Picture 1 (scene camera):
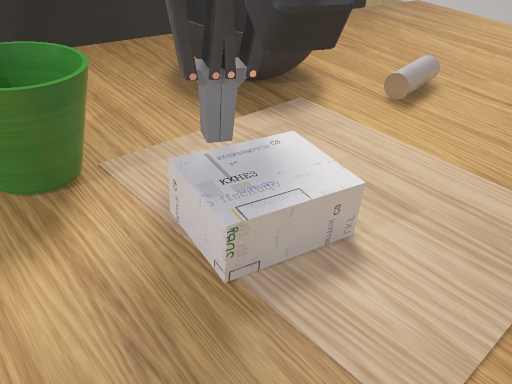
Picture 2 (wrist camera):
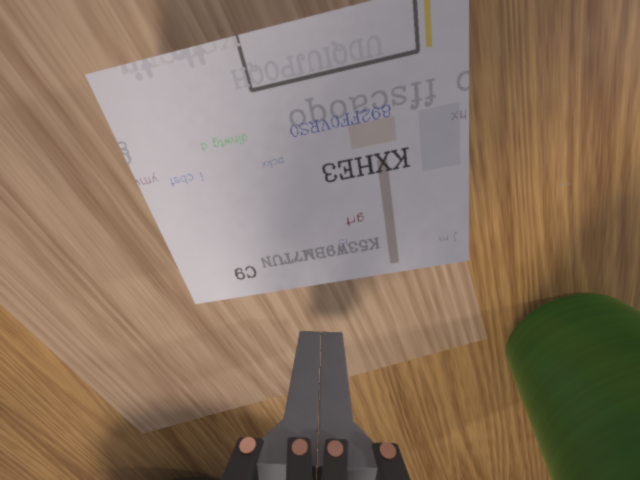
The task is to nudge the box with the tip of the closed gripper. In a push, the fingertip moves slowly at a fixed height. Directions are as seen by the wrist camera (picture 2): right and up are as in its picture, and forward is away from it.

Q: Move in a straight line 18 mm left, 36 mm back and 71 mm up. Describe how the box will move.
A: It slides, and turns clockwise by about 25° (seen from above).

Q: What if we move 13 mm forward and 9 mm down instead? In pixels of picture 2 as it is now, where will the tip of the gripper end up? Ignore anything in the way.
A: (320, 358)

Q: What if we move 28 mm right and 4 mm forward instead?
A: (381, 345)

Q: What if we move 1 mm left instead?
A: (318, 349)

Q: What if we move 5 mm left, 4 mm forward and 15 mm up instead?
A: (308, 312)

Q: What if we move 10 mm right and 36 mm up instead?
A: (343, 266)
